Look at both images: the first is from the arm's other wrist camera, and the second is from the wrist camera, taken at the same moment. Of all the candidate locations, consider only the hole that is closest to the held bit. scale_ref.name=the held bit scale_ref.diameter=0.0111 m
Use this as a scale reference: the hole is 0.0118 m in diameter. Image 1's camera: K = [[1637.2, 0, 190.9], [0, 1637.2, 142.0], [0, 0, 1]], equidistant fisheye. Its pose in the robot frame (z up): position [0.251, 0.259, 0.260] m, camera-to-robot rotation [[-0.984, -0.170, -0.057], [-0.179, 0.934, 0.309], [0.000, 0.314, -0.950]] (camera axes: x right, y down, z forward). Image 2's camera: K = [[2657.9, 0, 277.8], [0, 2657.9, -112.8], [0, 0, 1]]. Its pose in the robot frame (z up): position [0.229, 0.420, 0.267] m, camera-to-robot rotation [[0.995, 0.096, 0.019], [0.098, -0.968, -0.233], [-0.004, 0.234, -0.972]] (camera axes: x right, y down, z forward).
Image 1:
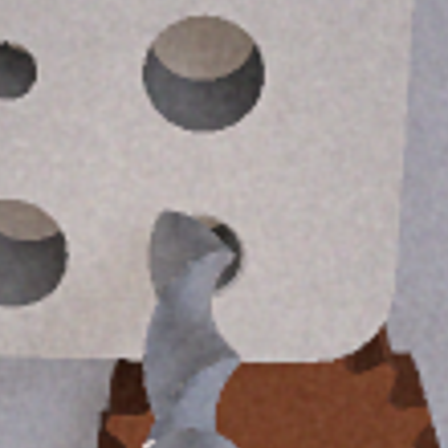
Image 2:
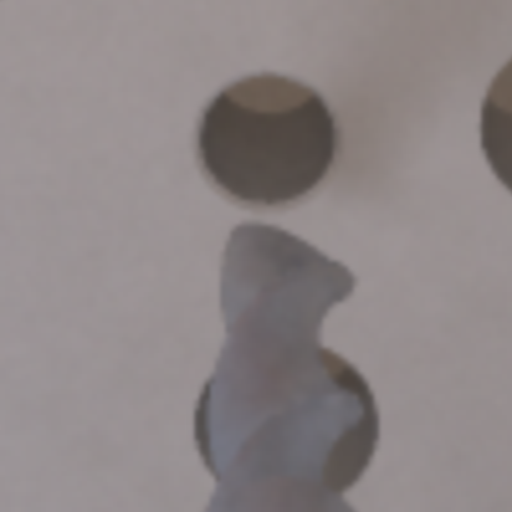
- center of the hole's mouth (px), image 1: (199, 257)
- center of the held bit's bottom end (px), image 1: (191, 236)
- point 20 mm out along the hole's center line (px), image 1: (200, 316)
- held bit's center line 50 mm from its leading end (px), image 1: (191, 435)
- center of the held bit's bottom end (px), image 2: (287, 263)
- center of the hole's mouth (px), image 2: (267, 142)
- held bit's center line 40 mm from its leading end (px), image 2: (284, 449)
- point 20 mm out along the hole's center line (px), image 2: (265, 224)
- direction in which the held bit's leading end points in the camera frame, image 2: [0.01, -0.18, 0.98]
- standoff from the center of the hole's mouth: 10.4 mm
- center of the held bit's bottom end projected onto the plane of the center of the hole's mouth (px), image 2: (287, 219)
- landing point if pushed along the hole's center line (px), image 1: (191, 209)
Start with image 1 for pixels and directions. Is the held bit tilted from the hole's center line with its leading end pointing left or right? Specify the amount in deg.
0°
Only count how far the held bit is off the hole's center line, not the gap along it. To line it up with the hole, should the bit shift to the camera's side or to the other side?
the other side
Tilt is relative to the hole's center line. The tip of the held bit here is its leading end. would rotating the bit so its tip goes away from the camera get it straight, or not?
yes
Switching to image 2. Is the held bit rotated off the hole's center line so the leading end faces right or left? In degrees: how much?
0°
